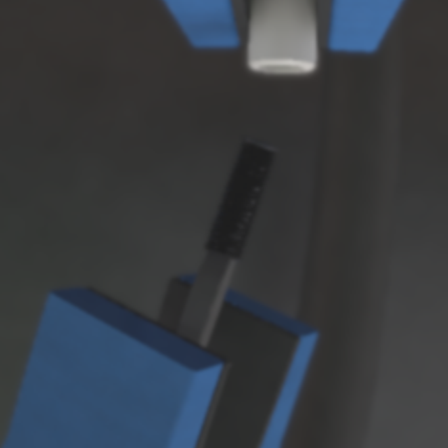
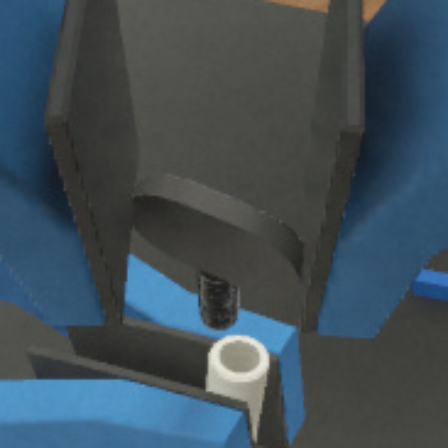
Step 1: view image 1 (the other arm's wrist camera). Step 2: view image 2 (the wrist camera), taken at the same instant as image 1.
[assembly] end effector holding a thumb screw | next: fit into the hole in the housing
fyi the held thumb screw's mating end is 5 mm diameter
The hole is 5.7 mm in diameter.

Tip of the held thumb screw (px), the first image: (260, 141)
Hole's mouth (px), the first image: (281, 68)
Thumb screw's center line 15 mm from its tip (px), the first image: (221, 257)
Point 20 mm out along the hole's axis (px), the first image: (276, 228)
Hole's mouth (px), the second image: (239, 356)
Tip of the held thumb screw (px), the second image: (219, 314)
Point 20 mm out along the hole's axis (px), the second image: (254, 254)
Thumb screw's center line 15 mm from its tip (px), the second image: (218, 262)
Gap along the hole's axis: 0.009 m
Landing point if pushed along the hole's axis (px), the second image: (214, 359)
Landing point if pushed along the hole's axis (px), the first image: (263, 64)
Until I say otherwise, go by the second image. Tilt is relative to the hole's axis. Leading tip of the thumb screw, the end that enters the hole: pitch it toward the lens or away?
Toward the lens
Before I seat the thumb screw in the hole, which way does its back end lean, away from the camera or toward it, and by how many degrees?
Toward the camera, by 18 degrees.
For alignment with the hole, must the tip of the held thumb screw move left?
No
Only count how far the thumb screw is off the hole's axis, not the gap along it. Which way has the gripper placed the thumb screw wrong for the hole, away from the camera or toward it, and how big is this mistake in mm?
Toward the camera, 1 mm.
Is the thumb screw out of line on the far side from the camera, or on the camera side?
On the camera side, 1 mm.
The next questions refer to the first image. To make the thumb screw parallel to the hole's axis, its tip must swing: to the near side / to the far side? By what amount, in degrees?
5° to the far side
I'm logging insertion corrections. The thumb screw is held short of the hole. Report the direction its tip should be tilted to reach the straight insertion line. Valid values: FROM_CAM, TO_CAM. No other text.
FROM_CAM
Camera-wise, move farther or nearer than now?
Farther
